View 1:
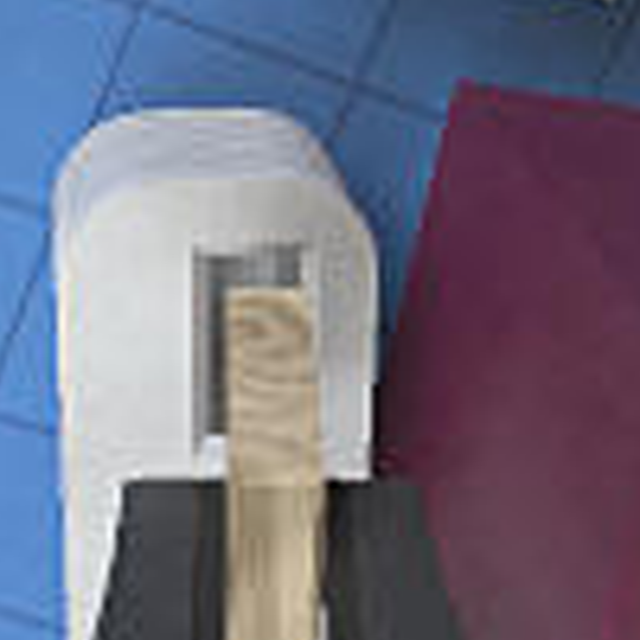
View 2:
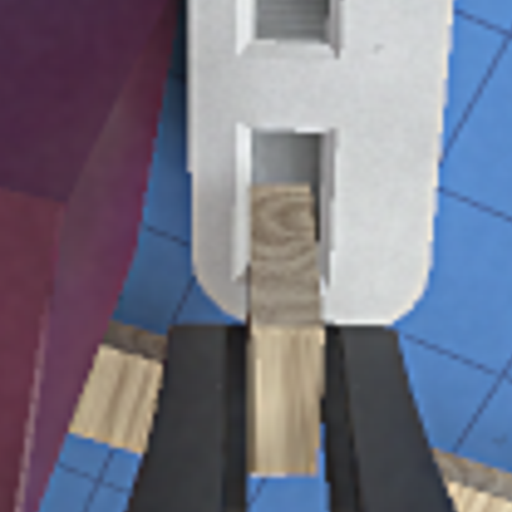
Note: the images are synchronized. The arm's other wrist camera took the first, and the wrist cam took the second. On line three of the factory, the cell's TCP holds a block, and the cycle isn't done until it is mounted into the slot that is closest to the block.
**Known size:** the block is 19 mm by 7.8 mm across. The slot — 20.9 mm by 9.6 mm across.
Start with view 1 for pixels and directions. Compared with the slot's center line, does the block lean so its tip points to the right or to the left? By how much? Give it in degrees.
Right, 7°
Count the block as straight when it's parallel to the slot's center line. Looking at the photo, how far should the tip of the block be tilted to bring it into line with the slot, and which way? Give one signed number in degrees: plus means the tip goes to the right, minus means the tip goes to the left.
-7°
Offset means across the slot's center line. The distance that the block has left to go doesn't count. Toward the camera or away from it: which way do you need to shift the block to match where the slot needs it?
Away
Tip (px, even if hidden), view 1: [265, 369]
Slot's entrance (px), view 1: [255, 354]
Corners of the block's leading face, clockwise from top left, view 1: [236, 290], [299, 291], [293, 445], [233, 444]
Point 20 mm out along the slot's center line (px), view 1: [283, 442]
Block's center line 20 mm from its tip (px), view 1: [270, 471]
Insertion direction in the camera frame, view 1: [-0.10, -0.43, 0.90]
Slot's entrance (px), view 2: [283, 207]
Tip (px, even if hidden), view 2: [278, 248]
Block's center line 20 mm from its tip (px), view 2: [281, 326]
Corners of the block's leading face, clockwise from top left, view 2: [255, 187], [303, 188], [299, 305], [253, 305]
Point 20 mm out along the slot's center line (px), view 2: [268, 282]
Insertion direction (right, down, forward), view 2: [0.13, -0.49, 0.86]
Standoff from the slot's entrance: 7.9 mm
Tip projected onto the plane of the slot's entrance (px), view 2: [283, 219]
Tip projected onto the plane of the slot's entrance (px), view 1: [255, 337]
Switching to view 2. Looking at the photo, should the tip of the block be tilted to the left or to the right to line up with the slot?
To the right.
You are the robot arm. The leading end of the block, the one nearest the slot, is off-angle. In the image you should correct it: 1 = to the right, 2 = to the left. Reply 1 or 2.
1
